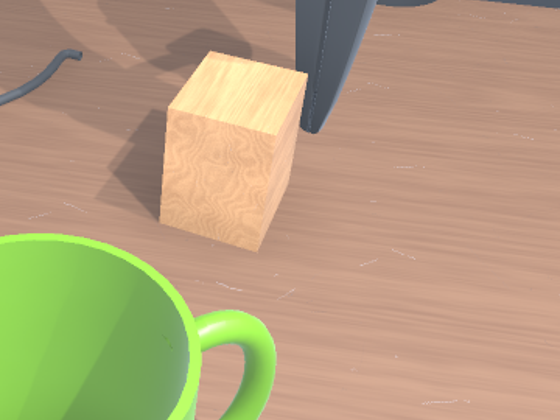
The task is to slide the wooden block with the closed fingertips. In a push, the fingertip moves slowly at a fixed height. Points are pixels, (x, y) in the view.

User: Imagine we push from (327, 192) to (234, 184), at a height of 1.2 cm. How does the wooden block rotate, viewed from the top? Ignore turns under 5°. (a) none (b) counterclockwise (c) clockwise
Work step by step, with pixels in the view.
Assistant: In the view, it goes mostly left.
The center of mass is at (233, 149). Projected to the push's height, it's at (228, 183).
The push's line passes through the center of mass.
Pushing left, through the center of mass, slides it with almost no turn.
Answer: a
